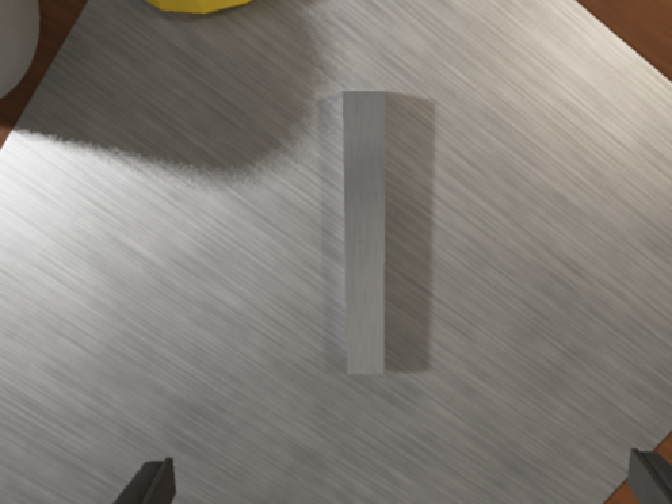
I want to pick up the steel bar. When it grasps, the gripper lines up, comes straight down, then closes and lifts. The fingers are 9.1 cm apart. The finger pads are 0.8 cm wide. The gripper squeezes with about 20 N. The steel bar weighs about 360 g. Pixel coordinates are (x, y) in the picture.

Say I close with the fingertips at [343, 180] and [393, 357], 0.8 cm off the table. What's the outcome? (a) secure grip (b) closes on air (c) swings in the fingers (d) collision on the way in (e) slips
d
